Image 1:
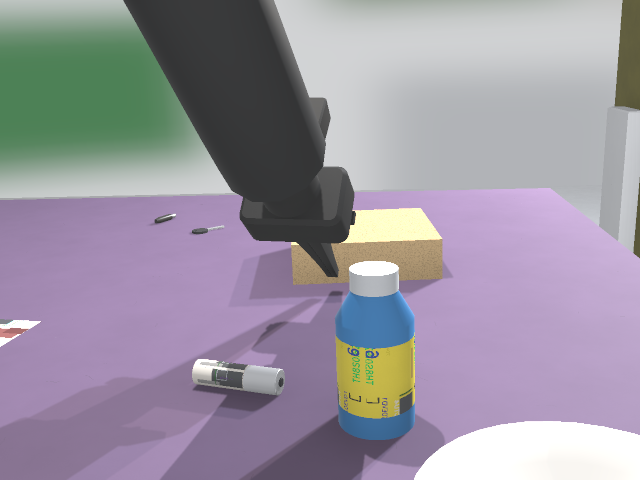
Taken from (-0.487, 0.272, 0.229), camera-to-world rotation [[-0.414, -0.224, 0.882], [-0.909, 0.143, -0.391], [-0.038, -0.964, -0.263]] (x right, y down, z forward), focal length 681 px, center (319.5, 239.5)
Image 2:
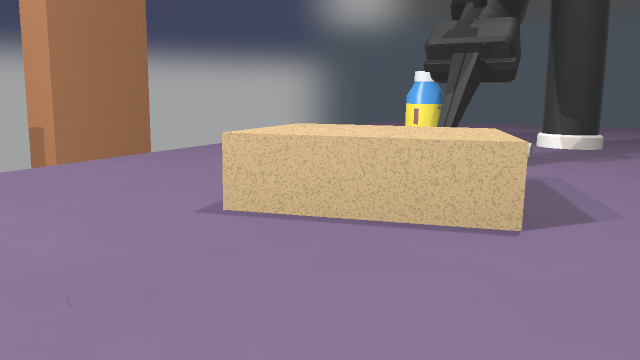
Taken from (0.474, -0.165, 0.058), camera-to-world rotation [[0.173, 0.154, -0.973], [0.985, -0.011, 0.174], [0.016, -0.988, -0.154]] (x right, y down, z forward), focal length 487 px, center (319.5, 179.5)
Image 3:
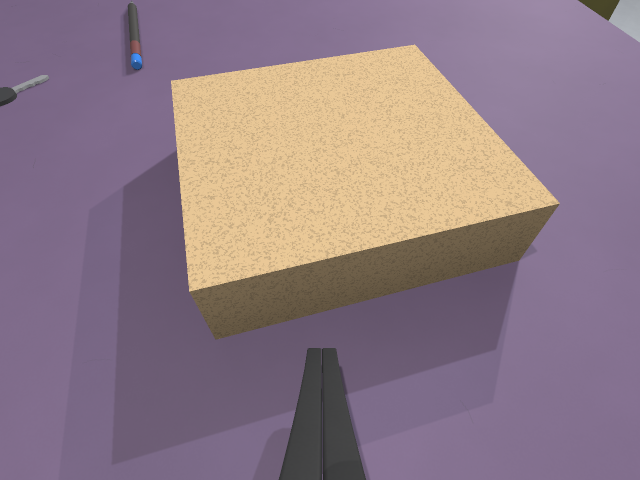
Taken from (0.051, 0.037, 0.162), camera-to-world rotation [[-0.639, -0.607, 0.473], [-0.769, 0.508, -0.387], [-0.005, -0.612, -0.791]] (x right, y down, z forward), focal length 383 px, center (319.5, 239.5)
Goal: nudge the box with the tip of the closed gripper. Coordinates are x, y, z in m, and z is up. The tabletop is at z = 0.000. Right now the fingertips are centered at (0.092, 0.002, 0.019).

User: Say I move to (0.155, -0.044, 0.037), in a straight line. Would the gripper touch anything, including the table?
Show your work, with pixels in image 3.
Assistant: Path of the gripper's tip: (321, 356) to (311, 180)
Height above the table: 0.019 m to 0.037 m
After 0.025 m, a finger hits the box at (308, 284).
Answer: Yes

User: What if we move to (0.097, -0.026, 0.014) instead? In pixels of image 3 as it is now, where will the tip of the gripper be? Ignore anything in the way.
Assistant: (366, 312)

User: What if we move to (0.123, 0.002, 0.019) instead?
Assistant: (274, 301)

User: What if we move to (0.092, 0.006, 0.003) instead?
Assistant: (314, 377)

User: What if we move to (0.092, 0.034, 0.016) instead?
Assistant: (253, 416)

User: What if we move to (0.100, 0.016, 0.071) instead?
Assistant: (266, 297)
